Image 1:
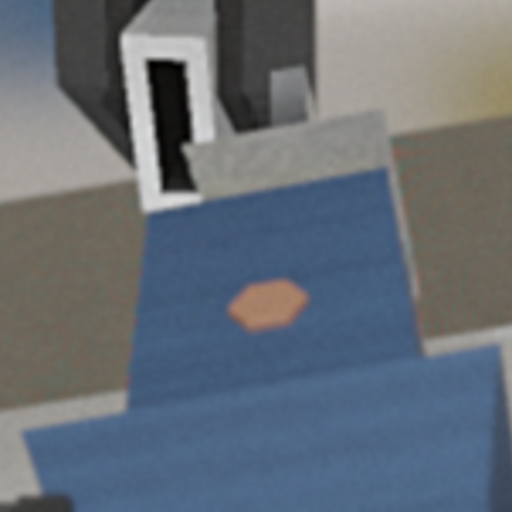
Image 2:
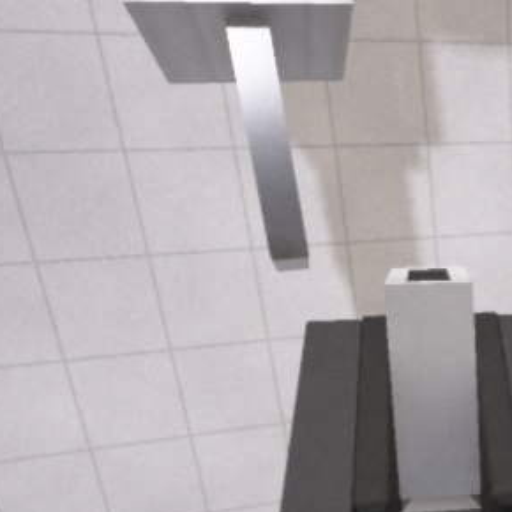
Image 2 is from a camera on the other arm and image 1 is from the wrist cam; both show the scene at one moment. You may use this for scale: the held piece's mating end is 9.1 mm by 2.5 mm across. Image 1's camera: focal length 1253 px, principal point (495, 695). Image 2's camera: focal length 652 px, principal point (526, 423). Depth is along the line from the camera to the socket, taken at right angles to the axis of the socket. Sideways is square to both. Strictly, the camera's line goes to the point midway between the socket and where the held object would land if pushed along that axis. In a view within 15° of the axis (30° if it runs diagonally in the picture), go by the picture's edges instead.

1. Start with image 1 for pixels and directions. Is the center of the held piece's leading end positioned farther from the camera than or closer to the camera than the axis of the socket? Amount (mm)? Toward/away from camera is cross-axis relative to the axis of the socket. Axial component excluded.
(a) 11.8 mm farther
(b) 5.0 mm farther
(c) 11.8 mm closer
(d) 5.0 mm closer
d
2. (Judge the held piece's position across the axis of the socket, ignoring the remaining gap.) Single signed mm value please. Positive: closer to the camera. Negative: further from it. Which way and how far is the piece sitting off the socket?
5.0
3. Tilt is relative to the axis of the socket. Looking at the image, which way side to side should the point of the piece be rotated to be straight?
Right
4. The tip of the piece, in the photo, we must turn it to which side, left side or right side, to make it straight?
right
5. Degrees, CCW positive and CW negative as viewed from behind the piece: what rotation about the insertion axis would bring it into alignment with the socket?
-10°
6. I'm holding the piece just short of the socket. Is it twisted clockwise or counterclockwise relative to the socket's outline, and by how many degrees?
Counterclockwise, 10 degrees.
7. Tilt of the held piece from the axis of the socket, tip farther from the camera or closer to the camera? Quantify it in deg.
Closer, 5°
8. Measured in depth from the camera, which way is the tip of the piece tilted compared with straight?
Toward the camera
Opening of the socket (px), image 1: (173, 128)
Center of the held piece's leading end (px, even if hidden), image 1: (302, 128)
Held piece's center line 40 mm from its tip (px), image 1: (321, 453)
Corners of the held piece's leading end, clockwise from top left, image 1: (272, 72), (304, 66), (330, 180), (300, 186)
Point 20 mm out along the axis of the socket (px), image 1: (123, 216)
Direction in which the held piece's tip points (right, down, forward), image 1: [-0.13, -0.74, 0.66]
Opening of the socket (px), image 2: (428, 274)
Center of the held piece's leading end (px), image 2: (292, 265)
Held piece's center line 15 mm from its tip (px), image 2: (251, 43)
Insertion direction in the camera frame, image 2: [0.01, 0.95, 0.31]
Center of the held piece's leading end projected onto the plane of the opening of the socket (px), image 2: (293, 278)
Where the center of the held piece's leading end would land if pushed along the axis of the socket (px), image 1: (303, 125)
